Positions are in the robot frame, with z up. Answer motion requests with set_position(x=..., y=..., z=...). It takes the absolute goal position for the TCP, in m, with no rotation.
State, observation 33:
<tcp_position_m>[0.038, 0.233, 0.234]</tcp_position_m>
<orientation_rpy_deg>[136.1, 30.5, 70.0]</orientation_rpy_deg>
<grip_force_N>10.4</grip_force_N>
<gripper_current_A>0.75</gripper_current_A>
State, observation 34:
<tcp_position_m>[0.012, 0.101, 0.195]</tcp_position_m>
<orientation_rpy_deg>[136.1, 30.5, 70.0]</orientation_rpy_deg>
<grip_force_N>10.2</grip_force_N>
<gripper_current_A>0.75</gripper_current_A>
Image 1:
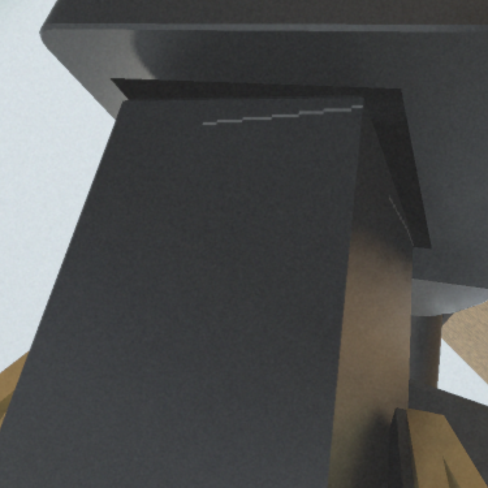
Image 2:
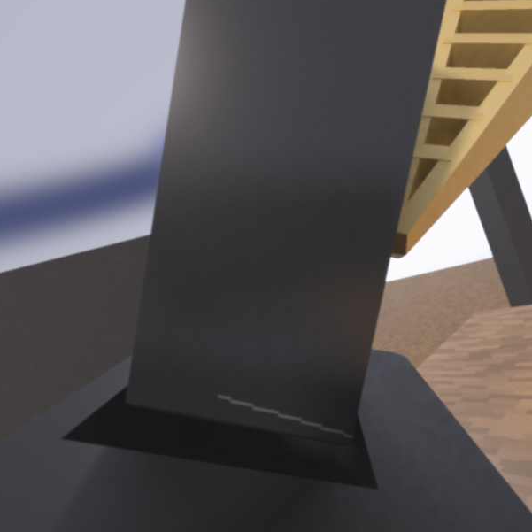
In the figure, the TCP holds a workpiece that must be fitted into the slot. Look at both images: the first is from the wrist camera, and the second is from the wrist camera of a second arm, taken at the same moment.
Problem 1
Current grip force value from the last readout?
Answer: 10.2 N
